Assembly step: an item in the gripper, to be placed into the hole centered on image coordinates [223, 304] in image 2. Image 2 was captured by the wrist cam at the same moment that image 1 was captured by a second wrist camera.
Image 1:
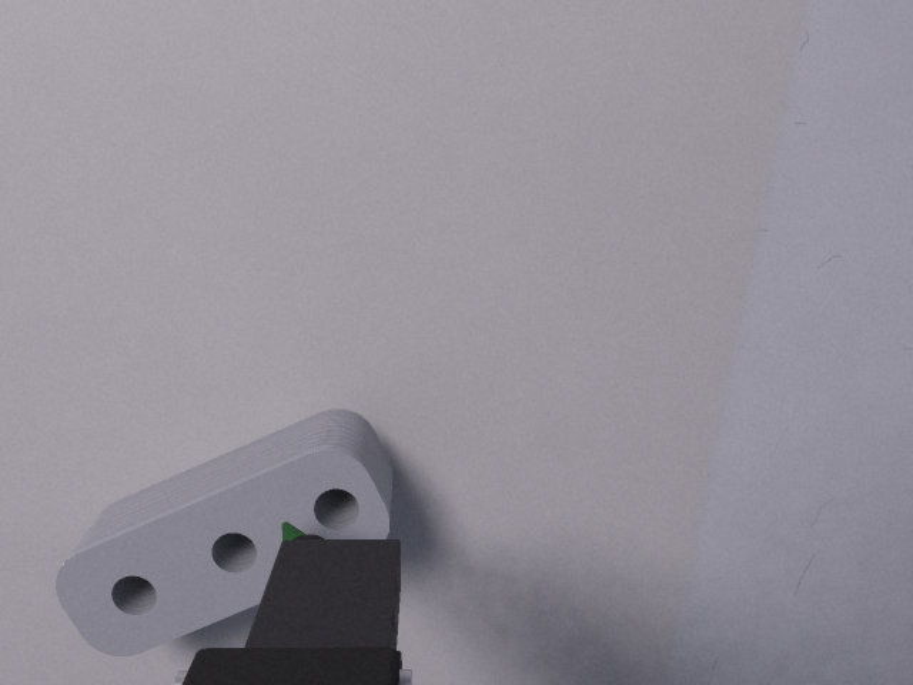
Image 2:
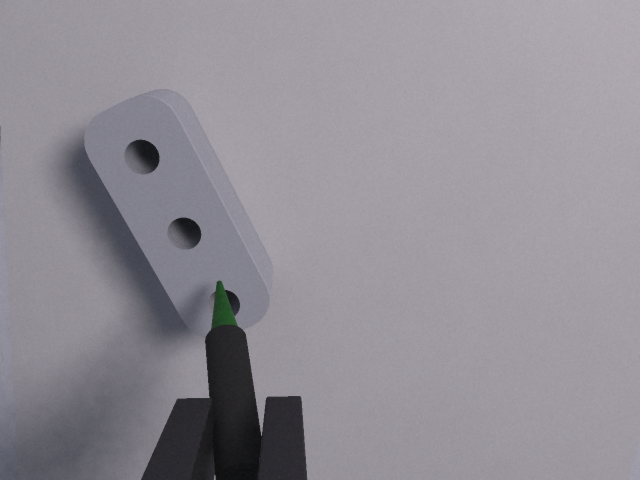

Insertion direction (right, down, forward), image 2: [-0.02, -0.30, 0.95]
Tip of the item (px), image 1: (285, 525)
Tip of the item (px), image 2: (219, 282)
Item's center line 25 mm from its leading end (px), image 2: (224, 328)
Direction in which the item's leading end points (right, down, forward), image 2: [-0.20, -0.56, 0.80]

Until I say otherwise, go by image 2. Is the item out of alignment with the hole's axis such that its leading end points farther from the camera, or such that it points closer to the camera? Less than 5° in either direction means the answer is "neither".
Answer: Closer

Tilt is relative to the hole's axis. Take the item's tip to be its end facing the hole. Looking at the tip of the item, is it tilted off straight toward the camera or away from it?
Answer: Toward
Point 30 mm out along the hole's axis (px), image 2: (213, 339)
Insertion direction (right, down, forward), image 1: [-0.04, -0.28, 0.96]
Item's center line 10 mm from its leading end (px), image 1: (291, 536)
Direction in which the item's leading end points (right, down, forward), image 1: [-0.34, -0.10, 0.94]
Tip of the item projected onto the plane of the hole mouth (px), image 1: (290, 509)

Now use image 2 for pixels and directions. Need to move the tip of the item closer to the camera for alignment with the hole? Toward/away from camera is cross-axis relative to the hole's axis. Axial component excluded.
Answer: No

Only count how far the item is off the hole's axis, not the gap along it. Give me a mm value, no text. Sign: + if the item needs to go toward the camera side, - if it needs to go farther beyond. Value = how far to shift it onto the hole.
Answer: -12
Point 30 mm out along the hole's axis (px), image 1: (326, 564)
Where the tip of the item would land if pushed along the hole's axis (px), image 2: (222, 273)
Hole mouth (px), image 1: (336, 509)

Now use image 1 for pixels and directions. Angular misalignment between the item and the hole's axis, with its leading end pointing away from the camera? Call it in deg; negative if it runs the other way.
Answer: +14

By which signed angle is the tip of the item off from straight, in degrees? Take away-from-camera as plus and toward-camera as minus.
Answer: +14°

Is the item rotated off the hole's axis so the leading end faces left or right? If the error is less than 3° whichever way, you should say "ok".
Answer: Left

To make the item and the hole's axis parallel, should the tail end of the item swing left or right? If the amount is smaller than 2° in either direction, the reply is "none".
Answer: Left
